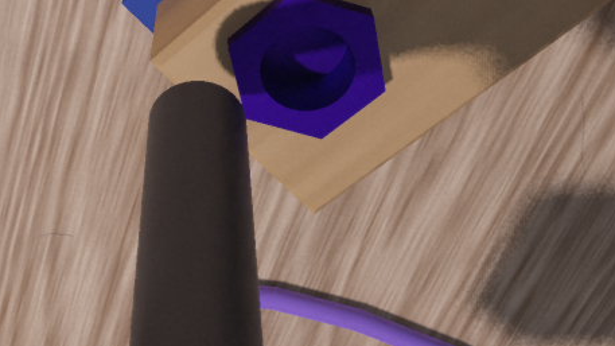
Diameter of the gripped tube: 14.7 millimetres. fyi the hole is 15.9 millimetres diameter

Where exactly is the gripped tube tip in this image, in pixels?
[197, 122]

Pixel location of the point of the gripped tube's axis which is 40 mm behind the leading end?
[196, 312]

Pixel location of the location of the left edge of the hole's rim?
[260, 73]

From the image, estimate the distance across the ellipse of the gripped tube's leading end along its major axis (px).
97 px

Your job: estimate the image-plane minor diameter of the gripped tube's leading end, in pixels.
81 px

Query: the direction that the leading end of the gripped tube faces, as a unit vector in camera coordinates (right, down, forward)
[0.01, -0.53, 0.85]

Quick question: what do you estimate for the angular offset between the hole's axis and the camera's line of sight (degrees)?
28 deg

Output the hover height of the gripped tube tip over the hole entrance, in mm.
17 mm

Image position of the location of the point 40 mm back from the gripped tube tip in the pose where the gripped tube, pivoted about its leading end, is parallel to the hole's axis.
[192, 299]

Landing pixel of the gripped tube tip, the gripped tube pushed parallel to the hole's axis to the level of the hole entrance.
[198, 70]

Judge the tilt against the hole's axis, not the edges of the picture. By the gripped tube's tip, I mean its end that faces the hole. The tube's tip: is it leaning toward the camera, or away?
toward

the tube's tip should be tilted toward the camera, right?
no
